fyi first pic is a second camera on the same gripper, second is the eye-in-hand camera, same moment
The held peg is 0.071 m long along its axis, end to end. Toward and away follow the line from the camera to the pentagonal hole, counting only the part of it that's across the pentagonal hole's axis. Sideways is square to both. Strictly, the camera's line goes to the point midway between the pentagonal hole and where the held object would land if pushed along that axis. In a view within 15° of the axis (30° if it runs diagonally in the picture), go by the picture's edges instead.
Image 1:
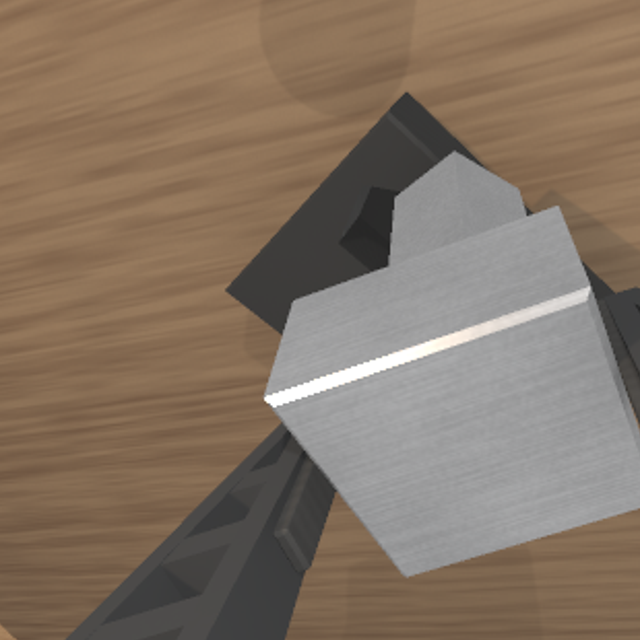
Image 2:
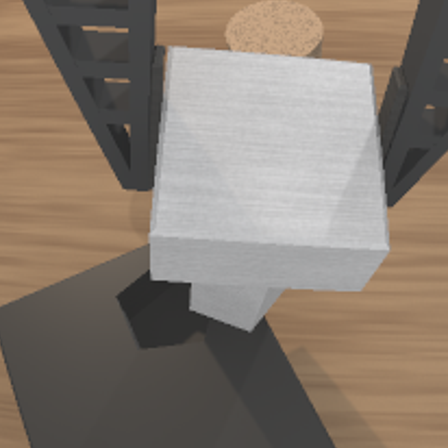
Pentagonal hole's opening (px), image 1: [396, 237]
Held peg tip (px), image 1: [458, 211]
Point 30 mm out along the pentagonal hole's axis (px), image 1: [357, 305]
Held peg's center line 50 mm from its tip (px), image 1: [472, 356]
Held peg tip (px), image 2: [234, 282]
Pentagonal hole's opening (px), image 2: [167, 304]
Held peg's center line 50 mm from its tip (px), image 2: [258, 193]
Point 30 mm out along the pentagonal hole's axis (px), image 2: [145, 249]
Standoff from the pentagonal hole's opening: 5 mm
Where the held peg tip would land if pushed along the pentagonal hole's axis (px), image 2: [236, 290]
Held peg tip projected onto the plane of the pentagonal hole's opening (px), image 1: [462, 202]

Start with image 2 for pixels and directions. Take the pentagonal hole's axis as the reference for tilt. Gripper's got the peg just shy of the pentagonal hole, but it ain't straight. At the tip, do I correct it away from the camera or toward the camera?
Toward

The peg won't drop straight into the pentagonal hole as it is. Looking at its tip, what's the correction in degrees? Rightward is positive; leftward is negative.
+9°

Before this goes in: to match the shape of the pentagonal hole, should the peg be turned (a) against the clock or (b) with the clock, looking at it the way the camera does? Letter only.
a

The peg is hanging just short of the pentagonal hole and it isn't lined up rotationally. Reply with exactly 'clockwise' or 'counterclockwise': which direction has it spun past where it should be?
clockwise

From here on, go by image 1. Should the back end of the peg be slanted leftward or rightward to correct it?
It should be slanted leftward.

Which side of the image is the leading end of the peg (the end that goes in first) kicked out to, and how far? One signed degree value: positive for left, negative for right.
12°
